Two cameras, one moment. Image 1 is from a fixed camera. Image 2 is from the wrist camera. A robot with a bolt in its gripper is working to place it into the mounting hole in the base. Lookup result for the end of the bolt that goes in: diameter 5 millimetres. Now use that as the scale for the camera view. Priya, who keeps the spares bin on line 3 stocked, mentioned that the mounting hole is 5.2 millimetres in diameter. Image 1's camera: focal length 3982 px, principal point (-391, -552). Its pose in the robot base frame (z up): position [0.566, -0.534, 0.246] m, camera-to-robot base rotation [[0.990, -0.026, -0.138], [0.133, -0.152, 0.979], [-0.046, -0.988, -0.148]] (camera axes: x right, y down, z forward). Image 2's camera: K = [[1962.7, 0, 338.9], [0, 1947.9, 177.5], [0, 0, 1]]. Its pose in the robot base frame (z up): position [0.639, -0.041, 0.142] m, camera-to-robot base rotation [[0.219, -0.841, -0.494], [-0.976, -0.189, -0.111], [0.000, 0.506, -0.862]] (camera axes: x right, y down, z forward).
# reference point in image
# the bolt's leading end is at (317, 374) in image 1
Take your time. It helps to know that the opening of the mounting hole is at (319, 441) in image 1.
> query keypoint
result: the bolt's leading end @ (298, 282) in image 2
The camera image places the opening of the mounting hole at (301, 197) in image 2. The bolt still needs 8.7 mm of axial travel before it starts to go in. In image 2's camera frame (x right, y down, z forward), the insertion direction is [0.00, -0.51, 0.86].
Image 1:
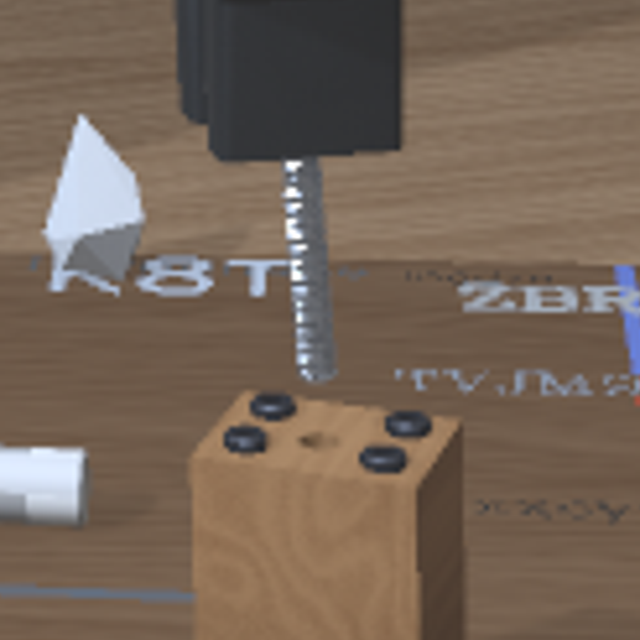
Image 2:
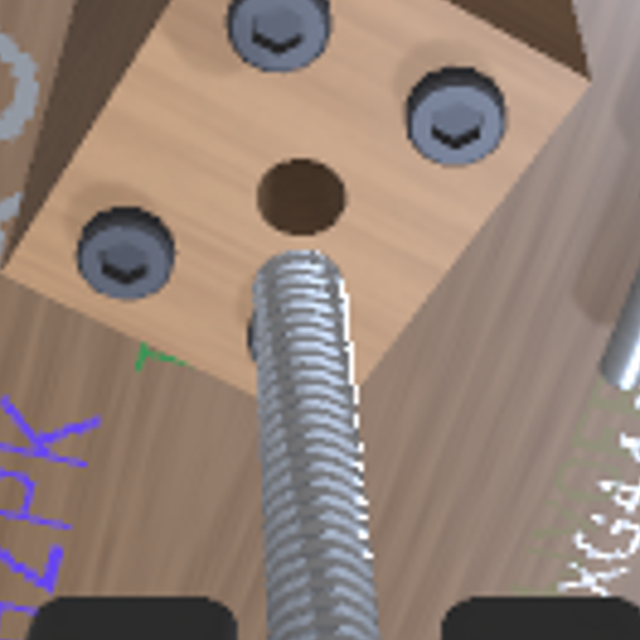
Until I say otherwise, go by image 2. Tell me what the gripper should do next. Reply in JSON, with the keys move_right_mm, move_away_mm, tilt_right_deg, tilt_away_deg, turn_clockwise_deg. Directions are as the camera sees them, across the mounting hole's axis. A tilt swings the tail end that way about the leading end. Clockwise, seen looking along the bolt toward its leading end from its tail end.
{"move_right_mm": 0.0, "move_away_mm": -0.1, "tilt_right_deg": -4, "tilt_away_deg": -4, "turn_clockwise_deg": 0}
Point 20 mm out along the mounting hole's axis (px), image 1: (316, 288)
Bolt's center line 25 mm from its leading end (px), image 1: (303, 189)
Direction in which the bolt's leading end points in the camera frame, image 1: [0.11, 0.97, 0.21]
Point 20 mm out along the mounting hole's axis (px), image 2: (294, 407)
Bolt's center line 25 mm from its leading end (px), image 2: (323, 632)
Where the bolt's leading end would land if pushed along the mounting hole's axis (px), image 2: (301, 199)
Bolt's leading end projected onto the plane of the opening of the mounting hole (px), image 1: (318, 441)

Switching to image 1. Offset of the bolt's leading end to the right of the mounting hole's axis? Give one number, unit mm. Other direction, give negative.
-0.1
